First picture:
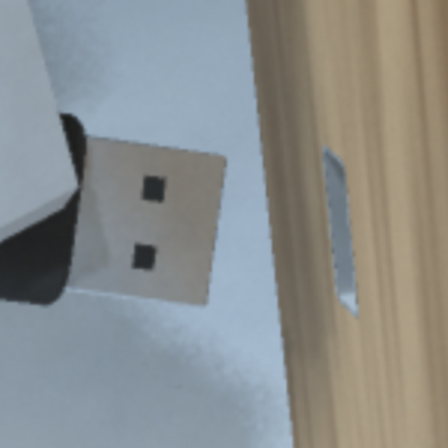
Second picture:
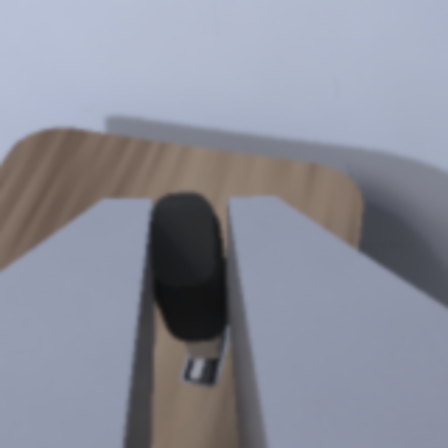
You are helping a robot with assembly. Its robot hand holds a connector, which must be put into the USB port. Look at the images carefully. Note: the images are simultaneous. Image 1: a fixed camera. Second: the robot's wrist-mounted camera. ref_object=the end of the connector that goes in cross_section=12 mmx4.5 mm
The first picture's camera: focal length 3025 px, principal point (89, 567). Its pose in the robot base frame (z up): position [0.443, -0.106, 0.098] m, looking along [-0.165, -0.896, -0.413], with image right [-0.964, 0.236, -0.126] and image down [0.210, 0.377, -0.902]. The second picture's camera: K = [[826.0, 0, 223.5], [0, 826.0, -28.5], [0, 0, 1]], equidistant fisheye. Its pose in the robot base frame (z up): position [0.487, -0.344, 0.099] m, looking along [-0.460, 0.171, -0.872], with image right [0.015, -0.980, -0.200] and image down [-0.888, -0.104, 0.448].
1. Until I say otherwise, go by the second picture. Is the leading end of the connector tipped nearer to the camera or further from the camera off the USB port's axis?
further
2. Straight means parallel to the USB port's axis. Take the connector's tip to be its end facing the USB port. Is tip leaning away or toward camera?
away
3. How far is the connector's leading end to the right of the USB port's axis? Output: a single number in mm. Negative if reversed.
-0.5
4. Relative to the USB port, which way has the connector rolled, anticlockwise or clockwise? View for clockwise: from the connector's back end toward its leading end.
anticlockwise
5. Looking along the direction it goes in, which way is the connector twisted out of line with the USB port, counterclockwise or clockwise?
It's twisted 14° counterclockwise out of line.
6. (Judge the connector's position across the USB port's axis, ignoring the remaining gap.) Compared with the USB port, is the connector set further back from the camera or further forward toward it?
Further forward
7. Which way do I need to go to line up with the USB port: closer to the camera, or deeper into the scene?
Deeper into the scene.
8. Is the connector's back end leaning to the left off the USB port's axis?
yes
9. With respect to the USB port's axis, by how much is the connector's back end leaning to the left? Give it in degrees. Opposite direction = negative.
5
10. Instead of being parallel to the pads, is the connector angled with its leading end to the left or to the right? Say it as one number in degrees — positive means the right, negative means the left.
5
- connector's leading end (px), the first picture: (208, 231)
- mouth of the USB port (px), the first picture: (340, 231)
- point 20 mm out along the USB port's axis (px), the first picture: (98, 280)
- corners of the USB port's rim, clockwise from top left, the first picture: (324, 148), (343, 164), (357, 314), (338, 296)
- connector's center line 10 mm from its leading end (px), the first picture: (88, 214)
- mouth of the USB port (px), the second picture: (206, 352)
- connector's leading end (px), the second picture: (203, 321)
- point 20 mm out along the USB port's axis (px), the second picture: (207, 270)
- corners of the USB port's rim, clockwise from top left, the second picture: (200, 320), (230, 325), (214, 385), (182, 380)
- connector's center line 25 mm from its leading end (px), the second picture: (186, 254)
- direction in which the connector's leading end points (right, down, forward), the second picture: [0.06, 0.69, 0.72]
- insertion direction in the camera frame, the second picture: [-0.01, 0.89, 0.46]
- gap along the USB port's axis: 10.8 mm
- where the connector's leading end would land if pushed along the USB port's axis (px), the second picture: (203, 362)
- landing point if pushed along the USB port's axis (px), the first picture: (338, 205)
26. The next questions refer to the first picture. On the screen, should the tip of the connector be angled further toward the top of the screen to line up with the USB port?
Yes
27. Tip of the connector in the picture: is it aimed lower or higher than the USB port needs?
lower
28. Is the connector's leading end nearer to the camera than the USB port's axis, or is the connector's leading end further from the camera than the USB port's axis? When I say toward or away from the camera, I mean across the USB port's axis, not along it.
nearer
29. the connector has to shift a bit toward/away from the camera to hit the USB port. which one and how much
away, 0.7 mm
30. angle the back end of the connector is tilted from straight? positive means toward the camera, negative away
+7°
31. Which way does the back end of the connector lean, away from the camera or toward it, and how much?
Toward the camera, 7 degrees.
